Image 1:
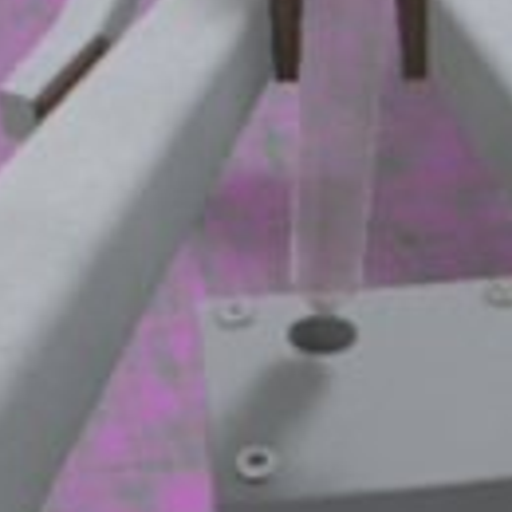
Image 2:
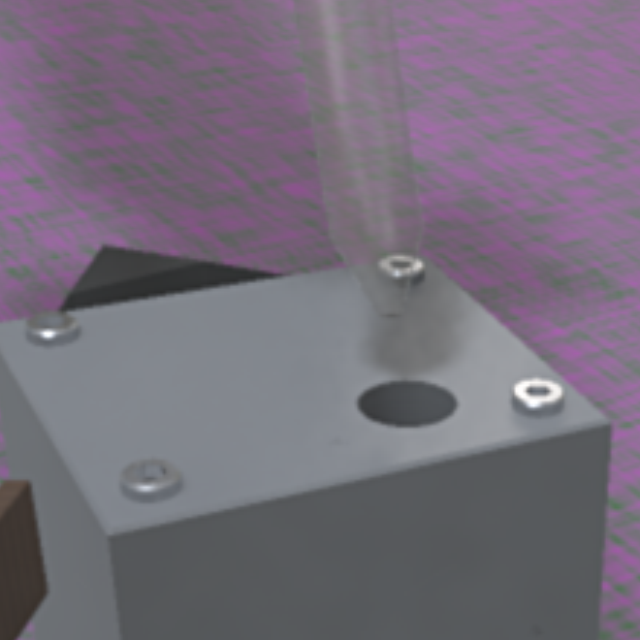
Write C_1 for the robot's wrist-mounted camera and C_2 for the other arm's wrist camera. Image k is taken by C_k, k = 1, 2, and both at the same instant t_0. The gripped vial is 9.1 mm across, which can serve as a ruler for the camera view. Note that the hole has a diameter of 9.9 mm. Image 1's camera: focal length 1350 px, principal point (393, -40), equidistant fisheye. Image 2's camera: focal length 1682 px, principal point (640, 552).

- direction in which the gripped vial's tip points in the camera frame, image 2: [0.11, 0.96, 0.25]
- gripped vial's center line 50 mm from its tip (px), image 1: (341, 40)
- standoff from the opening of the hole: 7.3 mm
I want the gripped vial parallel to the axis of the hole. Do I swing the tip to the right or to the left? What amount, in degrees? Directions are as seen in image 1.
right, 2 degrees
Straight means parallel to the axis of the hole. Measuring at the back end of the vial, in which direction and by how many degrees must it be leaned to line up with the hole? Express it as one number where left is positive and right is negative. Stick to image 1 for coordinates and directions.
+2°
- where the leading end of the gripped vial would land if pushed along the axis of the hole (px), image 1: (324, 354)
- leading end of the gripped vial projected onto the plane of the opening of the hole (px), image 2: (390, 381)
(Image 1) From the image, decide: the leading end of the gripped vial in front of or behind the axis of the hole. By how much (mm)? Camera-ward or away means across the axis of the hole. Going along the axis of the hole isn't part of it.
in front, 4.9 mm
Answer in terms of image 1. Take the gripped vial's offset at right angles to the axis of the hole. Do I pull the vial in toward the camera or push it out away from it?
Push it out away from the camera, 4.9 mm.
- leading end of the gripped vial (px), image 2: (389, 315)
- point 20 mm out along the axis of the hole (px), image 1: (321, 211)
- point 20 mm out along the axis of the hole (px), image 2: (405, 211)
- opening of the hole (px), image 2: (407, 403)
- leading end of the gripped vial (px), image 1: (323, 311)
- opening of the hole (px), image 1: (322, 334)
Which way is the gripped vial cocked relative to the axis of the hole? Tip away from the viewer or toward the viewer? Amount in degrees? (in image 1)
away, 21 degrees
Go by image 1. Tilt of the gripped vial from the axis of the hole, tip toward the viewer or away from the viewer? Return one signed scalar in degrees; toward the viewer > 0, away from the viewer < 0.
-21
